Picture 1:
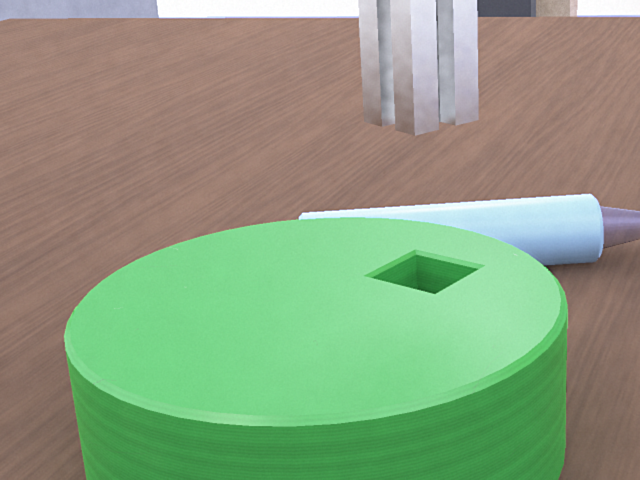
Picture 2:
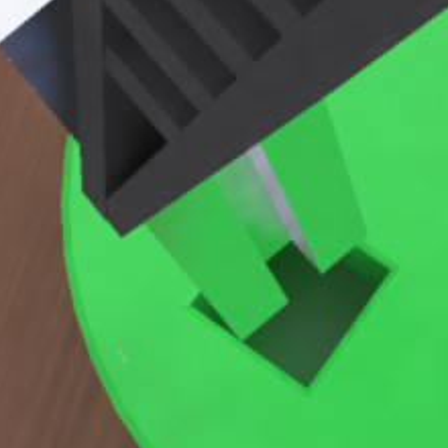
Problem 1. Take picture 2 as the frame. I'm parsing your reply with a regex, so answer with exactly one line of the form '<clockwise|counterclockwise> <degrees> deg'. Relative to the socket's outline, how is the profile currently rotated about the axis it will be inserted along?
clockwise 15 deg

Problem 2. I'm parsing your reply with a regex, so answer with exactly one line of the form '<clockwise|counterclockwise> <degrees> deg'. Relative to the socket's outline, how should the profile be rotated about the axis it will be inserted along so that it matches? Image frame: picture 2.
counterclockwise 15 deg
